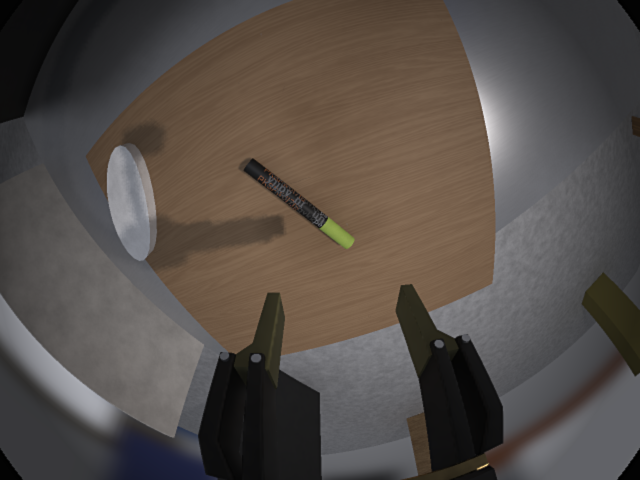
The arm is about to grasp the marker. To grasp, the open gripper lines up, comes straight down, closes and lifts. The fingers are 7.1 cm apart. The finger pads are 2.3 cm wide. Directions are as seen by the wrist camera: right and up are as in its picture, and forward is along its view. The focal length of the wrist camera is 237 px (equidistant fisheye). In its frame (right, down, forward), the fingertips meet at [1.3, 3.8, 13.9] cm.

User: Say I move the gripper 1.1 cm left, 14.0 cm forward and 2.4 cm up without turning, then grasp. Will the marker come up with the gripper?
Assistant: No.
